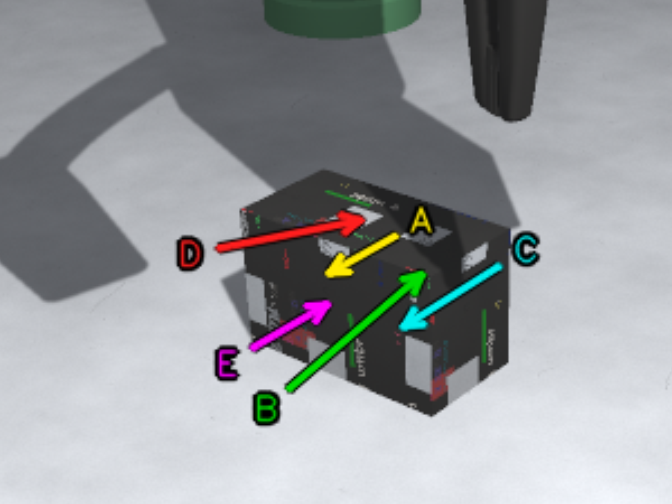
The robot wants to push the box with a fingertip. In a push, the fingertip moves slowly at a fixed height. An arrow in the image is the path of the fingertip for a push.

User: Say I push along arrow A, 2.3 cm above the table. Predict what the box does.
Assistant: It slides, and turns counterclockwise by about 30° (seen from above).
